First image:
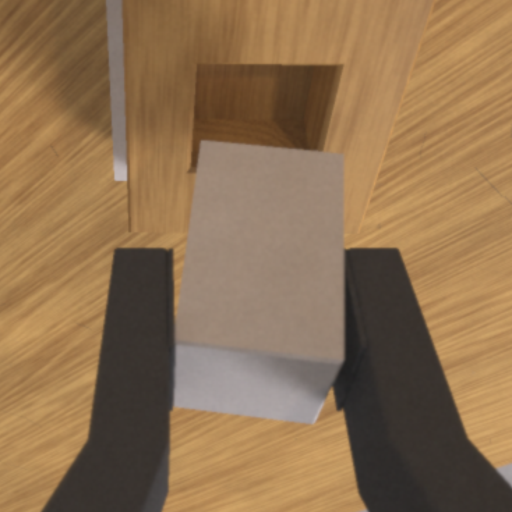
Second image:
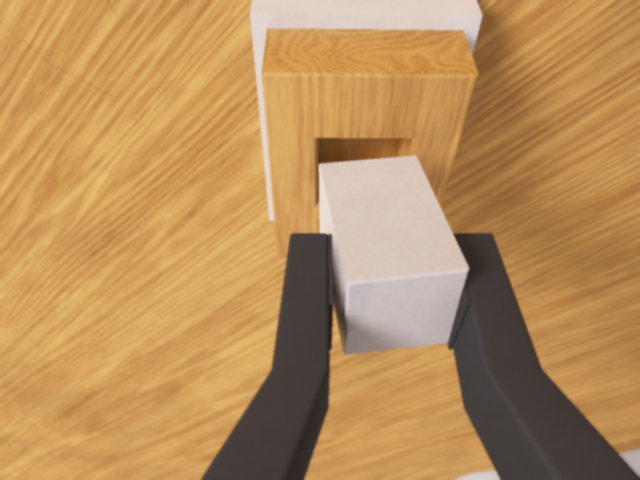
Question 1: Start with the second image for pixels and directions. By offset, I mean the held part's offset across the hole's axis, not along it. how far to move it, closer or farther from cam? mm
farther, 4.2 mm

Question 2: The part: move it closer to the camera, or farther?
Farther

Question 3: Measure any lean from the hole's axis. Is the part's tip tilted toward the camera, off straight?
No.

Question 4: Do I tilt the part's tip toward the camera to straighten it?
Yes.

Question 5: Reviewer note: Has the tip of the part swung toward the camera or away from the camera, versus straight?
The tip has swung 5.5° away from the camera.

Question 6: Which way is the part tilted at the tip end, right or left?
Left

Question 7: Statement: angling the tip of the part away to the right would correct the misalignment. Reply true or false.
true

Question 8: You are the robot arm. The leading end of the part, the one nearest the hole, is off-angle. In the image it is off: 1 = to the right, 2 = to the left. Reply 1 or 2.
2
